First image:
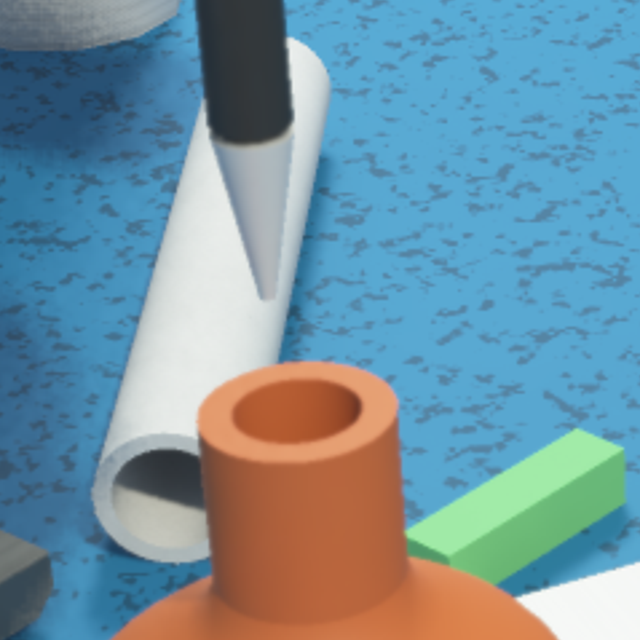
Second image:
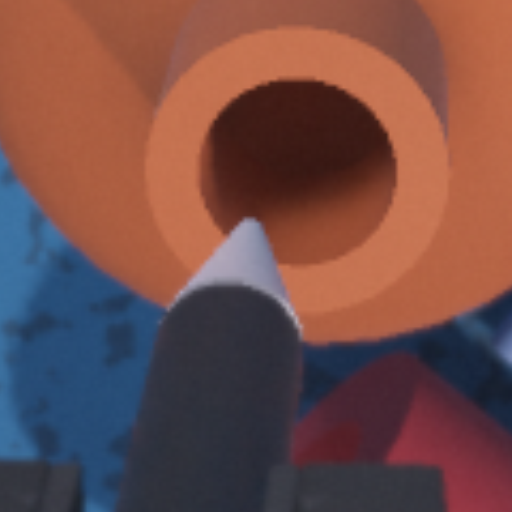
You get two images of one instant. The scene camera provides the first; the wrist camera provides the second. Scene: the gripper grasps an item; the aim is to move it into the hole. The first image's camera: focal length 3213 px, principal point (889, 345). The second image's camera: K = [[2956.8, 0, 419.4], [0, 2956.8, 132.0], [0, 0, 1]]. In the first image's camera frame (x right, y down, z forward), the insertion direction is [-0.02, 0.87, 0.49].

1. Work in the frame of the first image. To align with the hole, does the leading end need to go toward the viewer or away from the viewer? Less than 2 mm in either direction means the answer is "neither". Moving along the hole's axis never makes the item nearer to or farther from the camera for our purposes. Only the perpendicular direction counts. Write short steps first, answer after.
The first image: leading end at (267, 297), hole at (297, 410)
The second image: leading end at (250, 231), hole at (297, 173)
Let g be the gap along the axis, d the offset away from the first image's camera, and s the offset to the right in the first image
s ≈ -1.7 mm
In the first image it looks 10.3 mm out along the axis: 0.87 g + 0.5 d = 10.3
In the second image it looks 3.5 mm out along the axis: 0.33 g - 0.78 d - 0.53 s = 3.5
Solving: g = 11.1 mm, d = 1.3 mm
Final answer: neither

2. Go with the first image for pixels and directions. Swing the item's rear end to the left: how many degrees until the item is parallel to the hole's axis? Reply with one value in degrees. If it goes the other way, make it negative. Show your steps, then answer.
Leading end at (267, 297)
20 mm back along its center line: (248, 91)
If it were straight, that would be at (249, 92)
The difference has a component of 1.1 px to the left
At about 11.87 px/mm, that's 1.1 / 11.87 = 0.1 mm
Its rear end leans asin(0.1 / 20) = 0° that way
Final answer: 0

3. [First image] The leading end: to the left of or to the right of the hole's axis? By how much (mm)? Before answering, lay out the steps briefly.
Leading end at (267, 297), hole at (297, 410)
Gap along the axis ≈ 11.1 mm
Pushed straight in, it lands at (277, 404)
Its miss has a component of 19.2 px to the left
Scale that way ≈ 11.26 px/mm
Offset = 19.2 / 11.26 = 1.7 mm
Final answer: left, 1.7 mm
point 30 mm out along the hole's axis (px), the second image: (272, 374)
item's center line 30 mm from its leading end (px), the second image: (209, 461)
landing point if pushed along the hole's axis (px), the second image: (260, 165)

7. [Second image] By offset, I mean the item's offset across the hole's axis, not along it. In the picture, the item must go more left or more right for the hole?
More right

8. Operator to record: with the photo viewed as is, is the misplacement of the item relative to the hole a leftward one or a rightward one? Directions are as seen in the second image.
Leftward
